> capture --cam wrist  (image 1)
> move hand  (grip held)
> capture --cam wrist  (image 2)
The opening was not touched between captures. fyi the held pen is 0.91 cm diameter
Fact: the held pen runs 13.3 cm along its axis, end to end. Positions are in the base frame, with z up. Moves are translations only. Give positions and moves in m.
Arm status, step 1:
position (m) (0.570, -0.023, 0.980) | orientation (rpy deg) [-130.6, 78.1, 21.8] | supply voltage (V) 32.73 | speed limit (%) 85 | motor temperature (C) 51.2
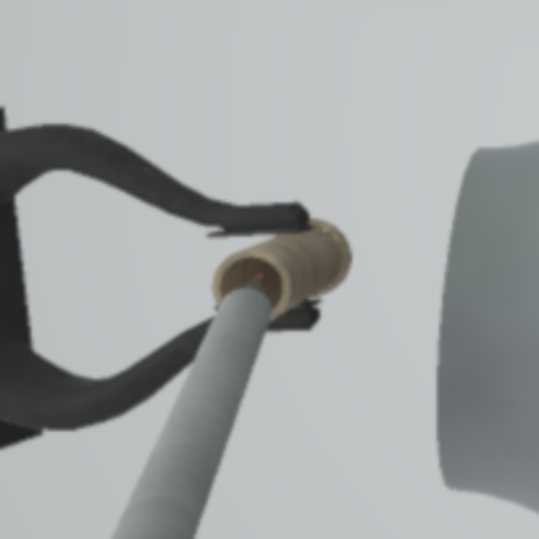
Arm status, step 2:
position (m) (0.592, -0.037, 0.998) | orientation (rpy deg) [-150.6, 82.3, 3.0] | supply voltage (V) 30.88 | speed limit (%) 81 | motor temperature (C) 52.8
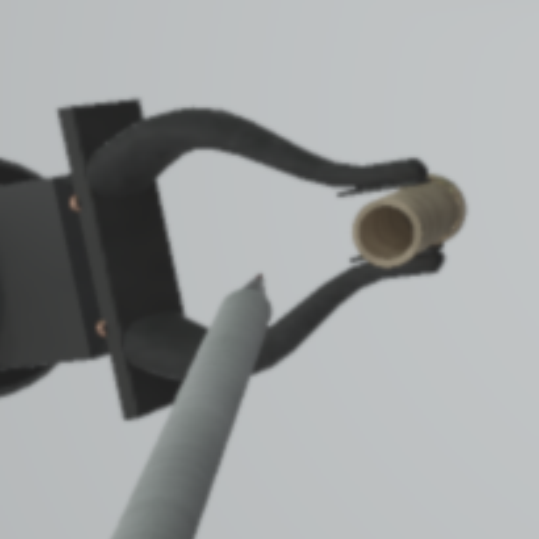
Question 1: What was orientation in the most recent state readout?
[-150.6, 82.3, 3.0]
